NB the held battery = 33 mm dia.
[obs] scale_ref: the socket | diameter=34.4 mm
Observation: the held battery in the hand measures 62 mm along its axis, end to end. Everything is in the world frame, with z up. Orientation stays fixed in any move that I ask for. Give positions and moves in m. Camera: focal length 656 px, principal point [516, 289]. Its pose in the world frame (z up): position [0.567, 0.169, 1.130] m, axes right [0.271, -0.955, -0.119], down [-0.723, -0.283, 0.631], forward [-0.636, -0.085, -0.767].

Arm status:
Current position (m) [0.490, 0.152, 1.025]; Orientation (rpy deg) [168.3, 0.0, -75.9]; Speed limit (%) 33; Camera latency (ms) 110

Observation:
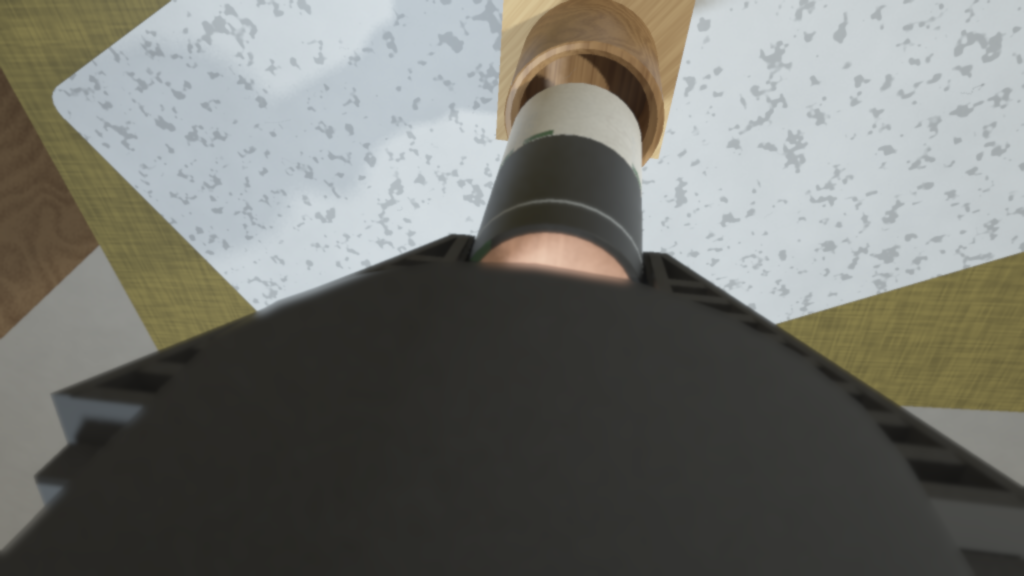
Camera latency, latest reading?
110 ms
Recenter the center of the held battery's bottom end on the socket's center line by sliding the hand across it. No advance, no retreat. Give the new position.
[0.492, 0.151, 1.025]
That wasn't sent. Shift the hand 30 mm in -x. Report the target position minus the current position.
[-0.030, 0.000, 0.000]
